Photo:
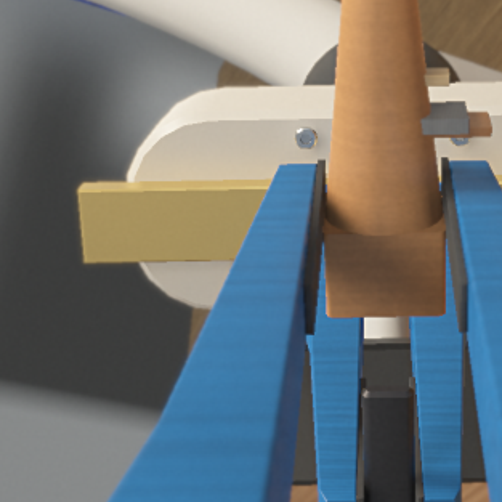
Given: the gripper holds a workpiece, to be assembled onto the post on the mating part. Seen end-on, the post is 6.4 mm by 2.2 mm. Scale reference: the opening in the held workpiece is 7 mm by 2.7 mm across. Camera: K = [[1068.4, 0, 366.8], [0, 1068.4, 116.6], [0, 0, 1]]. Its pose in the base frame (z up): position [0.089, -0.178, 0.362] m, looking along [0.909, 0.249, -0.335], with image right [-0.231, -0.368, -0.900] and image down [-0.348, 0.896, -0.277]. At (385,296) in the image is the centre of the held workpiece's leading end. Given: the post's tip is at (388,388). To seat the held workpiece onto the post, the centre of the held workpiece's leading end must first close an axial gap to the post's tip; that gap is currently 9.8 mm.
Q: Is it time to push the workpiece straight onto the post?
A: No. Move the workpiece 5 mm toward the camera. Then push it straight on.

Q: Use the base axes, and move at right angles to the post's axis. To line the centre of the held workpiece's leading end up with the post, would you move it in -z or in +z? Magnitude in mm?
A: +z, 1 mm

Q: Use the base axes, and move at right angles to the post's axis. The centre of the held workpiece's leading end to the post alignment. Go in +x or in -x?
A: -x

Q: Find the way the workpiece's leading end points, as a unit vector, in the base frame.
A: [0.00, 0.92, -0.40]

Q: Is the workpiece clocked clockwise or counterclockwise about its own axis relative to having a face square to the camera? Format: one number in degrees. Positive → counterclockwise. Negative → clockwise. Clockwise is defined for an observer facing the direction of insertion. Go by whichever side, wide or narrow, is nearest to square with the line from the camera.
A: 0

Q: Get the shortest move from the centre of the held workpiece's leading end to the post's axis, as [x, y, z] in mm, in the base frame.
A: [-4.9, 0.5, 1.1]

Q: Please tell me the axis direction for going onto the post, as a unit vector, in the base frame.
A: [0.00, 0.92, -0.40]

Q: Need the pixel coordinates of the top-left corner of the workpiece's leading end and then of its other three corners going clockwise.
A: (329,277), (441,275), (446,317), (326,319)

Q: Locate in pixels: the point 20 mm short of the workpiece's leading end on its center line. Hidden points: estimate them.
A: (382,146)

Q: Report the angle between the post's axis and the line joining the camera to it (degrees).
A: 54°

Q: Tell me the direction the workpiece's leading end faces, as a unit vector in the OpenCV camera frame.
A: [0.03, 0.93, 0.36]

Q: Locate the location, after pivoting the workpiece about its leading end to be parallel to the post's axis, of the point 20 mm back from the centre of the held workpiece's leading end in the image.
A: (382,146)

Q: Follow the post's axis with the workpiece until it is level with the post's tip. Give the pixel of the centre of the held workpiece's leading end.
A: (387,364)
